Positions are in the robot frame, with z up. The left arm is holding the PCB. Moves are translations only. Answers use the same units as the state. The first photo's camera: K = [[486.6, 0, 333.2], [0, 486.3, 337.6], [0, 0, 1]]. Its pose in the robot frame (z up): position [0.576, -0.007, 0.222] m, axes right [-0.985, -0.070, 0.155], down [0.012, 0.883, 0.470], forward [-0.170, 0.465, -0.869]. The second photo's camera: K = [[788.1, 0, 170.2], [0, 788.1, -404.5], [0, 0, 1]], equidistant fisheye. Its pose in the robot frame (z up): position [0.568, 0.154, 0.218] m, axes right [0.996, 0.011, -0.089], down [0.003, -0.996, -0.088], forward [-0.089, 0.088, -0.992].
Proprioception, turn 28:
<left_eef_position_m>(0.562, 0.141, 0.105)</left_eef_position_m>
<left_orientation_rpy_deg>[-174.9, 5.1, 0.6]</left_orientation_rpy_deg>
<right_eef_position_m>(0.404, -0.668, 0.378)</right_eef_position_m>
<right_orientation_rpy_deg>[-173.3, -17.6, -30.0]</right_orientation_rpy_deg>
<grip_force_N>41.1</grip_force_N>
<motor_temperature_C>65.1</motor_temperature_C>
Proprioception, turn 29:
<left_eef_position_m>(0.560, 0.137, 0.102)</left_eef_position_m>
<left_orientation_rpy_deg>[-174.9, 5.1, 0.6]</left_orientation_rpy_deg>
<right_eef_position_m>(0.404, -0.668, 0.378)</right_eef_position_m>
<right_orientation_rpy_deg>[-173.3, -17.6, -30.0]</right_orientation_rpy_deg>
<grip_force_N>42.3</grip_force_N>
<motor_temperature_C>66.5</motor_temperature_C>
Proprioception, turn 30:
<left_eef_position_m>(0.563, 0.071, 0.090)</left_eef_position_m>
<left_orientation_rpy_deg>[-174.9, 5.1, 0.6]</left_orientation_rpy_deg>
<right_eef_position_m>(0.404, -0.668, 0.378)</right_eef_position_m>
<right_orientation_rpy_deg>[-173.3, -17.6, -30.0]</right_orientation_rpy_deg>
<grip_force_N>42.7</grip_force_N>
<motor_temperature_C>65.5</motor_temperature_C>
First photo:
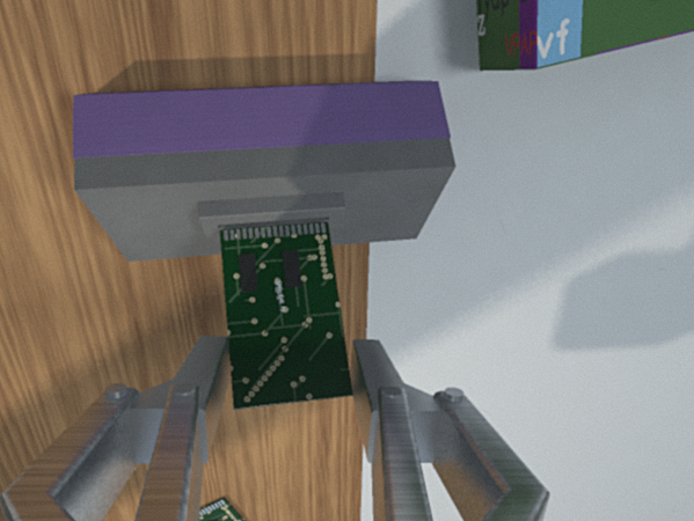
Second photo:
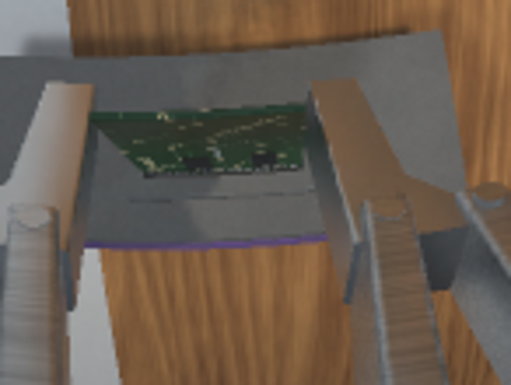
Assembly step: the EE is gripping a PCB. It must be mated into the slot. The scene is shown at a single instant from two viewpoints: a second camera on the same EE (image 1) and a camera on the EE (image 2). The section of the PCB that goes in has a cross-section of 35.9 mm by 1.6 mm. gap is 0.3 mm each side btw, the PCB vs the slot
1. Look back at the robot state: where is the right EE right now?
(0.404, -0.668, 0.378)
